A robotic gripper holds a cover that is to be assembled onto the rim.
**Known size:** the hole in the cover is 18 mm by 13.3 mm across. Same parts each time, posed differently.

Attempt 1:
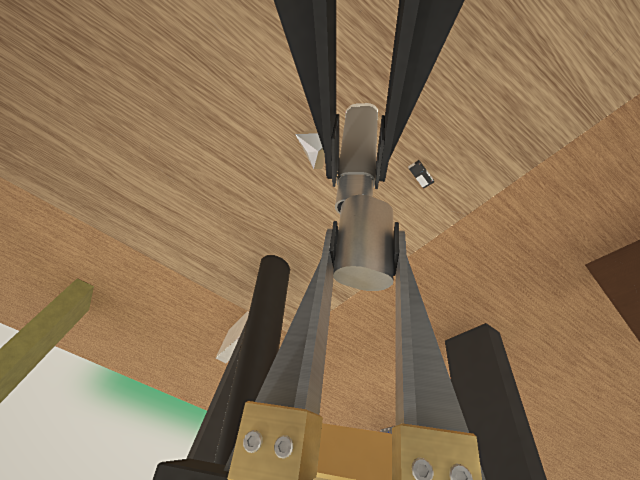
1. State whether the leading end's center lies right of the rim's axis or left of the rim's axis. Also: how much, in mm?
5.9 mm right
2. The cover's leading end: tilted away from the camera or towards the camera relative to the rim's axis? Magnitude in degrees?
0 degrees
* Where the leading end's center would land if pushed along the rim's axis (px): (366,209)
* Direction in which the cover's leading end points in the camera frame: [0.13, -0.83, 0.54]

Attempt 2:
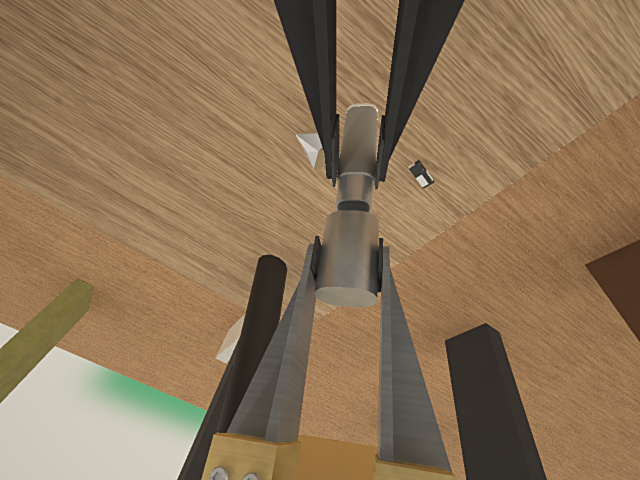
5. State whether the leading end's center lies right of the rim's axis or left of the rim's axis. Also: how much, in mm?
0.0 mm
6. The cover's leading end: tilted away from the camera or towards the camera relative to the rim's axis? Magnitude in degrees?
0 degrees
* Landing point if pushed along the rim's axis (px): (353,208)
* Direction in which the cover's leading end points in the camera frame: [0.13, -0.83, 0.54]

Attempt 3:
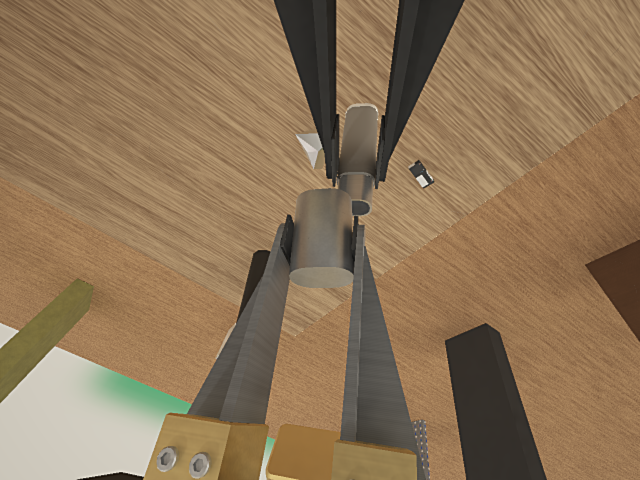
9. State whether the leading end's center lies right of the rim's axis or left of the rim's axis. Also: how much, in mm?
12.6 mm left
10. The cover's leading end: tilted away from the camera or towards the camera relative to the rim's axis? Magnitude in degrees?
1 degree towards
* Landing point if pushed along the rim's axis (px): (325,192)
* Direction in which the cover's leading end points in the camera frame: [0.03, -0.85, 0.52]

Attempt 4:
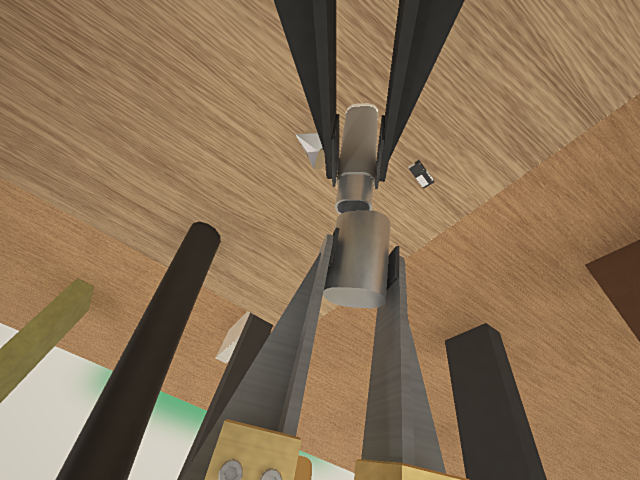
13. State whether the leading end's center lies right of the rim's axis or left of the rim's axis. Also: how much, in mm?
4.6 mm right
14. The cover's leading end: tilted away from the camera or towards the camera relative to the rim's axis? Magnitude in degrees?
0 degrees
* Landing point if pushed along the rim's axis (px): (364,207)
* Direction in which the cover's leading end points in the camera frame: [0.18, -0.83, 0.53]

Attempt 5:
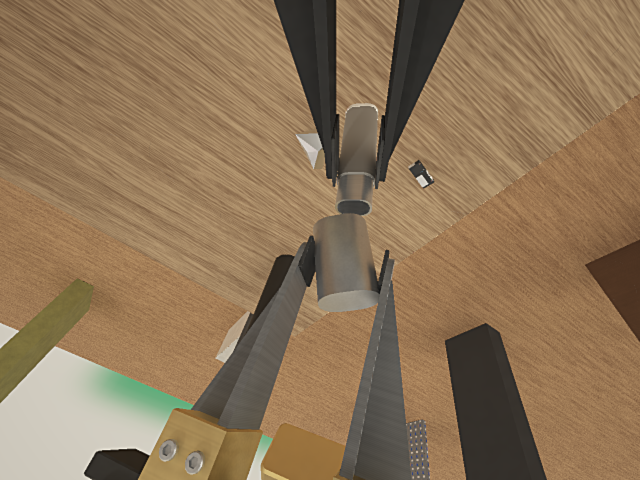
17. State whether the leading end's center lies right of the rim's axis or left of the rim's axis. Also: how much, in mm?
5.1 mm left
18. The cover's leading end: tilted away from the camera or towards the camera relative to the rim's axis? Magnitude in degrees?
2 degrees away
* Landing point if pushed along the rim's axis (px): (341,208)
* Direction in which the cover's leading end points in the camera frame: [-0.07, -0.82, 0.57]
